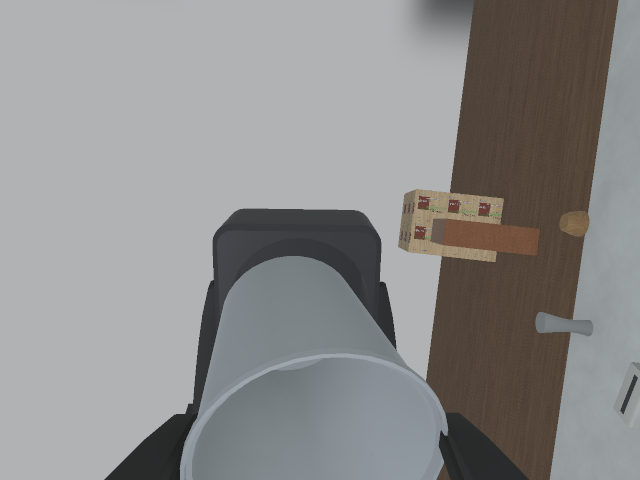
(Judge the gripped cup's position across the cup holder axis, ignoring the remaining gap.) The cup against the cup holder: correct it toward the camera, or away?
toward the camera
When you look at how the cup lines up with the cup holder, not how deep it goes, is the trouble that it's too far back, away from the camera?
Yes
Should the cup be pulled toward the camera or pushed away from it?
pulled
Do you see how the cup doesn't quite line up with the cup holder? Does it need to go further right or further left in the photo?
It needs to go further right.
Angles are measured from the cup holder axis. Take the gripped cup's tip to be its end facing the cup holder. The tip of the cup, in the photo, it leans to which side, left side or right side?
left
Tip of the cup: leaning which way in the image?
Left
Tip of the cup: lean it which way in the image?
Right
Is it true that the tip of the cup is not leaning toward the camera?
No
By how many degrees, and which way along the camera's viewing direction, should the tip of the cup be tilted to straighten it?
8° away from the camera
